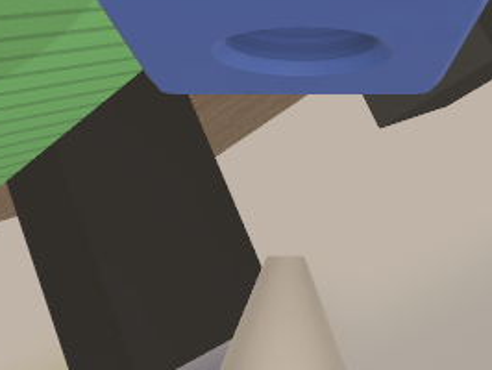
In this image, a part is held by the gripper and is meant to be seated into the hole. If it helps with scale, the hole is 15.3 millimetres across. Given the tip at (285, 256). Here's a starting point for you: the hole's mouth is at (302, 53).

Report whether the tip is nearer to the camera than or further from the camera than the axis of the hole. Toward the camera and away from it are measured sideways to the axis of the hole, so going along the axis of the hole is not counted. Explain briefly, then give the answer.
Tip at (285, 256), hole at (302, 53)
Gap along the axis ≈ 18.4 mm
Pushed straight in, it lands at (287, 69)
Its miss has a component of 15.3 px further from the camera
Scale that way ≈ 2.54 px/mm
Offset = 15.3 / 2.54 = 6.0 mm
Final answer: Further
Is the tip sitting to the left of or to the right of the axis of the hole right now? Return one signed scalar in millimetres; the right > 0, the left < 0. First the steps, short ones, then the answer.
Tip at (285, 256), hole at (302, 53)
Gap along the axis ≈ 18.4 mm
Pushed straight in, it lands at (287, 69)
Its miss has a component of 14.9 px to the left
Scale that way ≈ 9.82 px/mm
Offset = 14.9 / 9.82 = 1.5 mm
Final answer: -1.5
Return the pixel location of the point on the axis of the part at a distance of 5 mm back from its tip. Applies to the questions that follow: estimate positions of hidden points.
(284, 313)
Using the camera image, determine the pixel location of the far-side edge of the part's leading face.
(285, 257)
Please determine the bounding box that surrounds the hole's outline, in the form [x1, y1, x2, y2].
[224, 31, 379, 72]
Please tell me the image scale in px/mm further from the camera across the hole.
2.7
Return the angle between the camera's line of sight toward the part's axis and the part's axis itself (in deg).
87°
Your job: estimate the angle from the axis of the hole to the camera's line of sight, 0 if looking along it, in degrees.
75°
